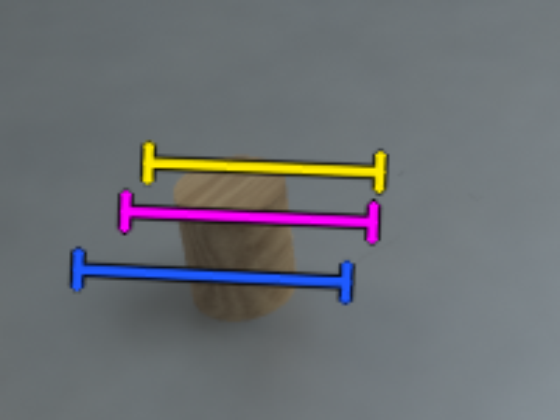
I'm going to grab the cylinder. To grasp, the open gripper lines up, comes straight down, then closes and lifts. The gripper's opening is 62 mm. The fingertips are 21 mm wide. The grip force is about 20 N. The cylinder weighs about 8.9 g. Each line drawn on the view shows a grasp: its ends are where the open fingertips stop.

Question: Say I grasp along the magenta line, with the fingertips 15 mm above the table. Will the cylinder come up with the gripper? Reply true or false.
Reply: true
